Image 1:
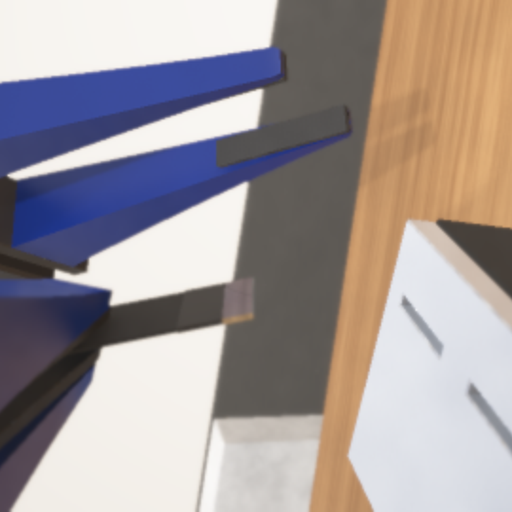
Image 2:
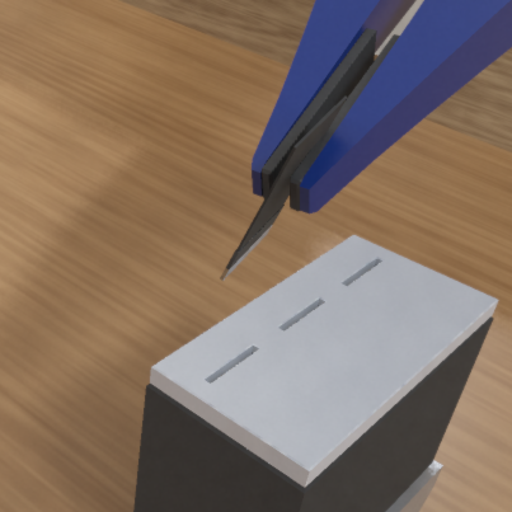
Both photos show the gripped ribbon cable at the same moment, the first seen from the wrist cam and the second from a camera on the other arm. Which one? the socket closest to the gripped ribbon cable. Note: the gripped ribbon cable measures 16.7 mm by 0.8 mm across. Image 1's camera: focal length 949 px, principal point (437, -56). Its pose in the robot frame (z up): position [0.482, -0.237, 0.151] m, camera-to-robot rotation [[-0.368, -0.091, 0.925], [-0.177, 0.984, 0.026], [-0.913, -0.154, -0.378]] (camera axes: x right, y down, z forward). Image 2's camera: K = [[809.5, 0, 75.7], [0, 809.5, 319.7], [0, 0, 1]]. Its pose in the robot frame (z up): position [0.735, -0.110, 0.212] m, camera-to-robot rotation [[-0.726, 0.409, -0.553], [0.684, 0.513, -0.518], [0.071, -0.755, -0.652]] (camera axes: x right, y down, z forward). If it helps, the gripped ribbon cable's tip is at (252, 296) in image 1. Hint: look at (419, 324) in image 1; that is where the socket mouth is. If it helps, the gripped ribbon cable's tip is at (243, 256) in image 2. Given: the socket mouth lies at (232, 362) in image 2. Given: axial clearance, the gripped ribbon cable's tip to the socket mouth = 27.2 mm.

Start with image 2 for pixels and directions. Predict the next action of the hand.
Swing the gripped ribbon cable's rear end 12.6° to the left and 19.7° away from the viewer, pivoting on its tip. Roll it 7.9° clockwise, as seen from its rear end. Move the gripped ribbon cable 1.7 mm to the right and 1.5 mm toward the viewer. Then slide it straight in.
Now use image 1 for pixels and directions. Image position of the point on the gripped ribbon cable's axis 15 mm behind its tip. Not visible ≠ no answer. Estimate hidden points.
(144, 317)
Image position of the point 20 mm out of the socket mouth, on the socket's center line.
(296, 314)
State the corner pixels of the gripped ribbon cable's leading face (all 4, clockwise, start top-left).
(252, 277), (253, 282), (253, 318), (252, 312)
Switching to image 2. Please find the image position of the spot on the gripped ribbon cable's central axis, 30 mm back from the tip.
(299, 158)
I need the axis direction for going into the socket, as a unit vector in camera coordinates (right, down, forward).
[-0.02, 0.79, 0.61]
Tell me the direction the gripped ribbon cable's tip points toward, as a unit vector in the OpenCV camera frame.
[-0.15, 0.49, 0.86]
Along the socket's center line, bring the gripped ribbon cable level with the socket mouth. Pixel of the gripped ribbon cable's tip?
(226, 357)
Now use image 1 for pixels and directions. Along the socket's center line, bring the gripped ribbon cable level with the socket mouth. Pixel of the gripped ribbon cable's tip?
(424, 311)
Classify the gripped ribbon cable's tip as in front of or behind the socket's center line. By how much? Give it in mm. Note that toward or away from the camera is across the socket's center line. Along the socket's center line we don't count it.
in front, 1.3 mm
